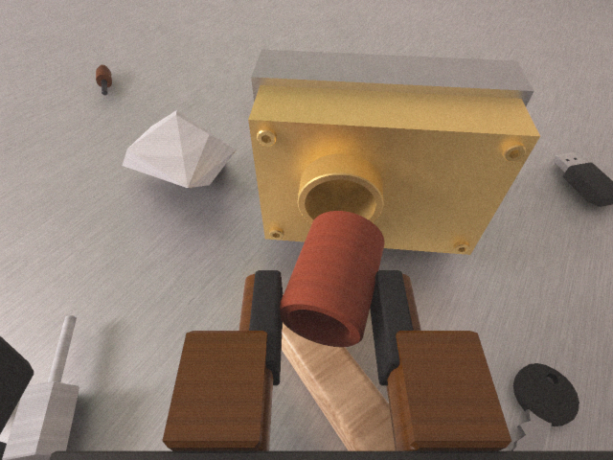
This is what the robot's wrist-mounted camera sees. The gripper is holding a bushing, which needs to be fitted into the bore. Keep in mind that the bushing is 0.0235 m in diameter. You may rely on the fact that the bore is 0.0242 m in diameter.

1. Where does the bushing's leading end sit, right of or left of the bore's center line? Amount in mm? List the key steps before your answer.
Leading end at (346, 237), bore at (339, 206)
Gap along the axis ≈ 14.6 mm
Pushed straight in, it lands at (348, 203)
Its miss has a component of 8.1 px right
Scale that way ≈ 2.95 px/mm
Offset = 8.1 / 2.95 = 2.7 mm
So: Right, 2.7 mm

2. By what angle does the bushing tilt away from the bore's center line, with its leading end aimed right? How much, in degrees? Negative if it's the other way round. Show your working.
Leading end at (346, 237)
30 mm back along its center line: (319, 322)
If it were straight, that would be at (343, 326)
The difference has a component of 23.9 px left
At about 3.81 px/mm, that's 23.9 / 3.81 = 6.3 mm
Its rear end leans asin(6.3 / 30) = 12° that way, so its leading end points right
So: 12

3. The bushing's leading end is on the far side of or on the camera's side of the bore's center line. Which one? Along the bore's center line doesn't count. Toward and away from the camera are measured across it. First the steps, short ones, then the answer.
Leading end at (346, 237), bore at (339, 206)
Gap along the axis ≈ 14.6 mm
Pushed straight in, it lands at (348, 203)
Its miss has a component of 2.8 px towards the camera
Scale that way ≈ 2.03 px/mm
Offset = 2.8 / 2.03 = 1.4 mm
So: Camera's side
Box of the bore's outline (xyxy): [305, 179, 375, 228]
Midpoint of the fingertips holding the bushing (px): (327, 286)
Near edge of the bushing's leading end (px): (348, 211)
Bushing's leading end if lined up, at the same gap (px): (338, 239)
